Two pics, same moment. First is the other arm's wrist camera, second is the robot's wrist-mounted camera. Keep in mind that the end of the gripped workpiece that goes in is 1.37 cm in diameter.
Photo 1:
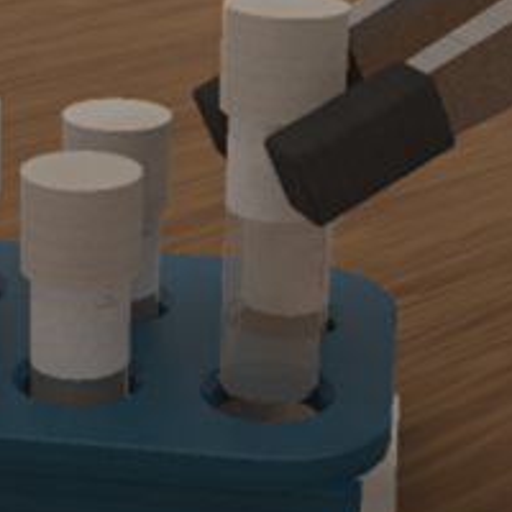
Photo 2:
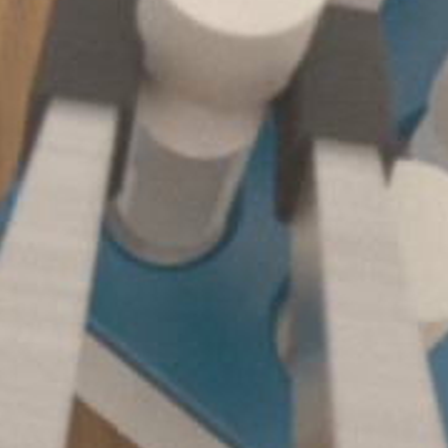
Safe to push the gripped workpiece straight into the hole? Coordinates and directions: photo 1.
Yes. It's lined up and straight, so slide it straight in.
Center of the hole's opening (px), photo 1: (267, 390)
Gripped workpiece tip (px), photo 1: (268, 384)
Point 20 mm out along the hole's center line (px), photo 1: (274, 256)
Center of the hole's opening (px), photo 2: (167, 196)
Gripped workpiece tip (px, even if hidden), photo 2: (172, 196)
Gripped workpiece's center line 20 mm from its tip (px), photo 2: (193, 124)
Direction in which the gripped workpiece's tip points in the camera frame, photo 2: [-0.17, 0.56, 0.81]
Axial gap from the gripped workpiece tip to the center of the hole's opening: 0.6 mm
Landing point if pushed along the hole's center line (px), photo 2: (171, 198)
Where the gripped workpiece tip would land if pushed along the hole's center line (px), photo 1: (267, 388)
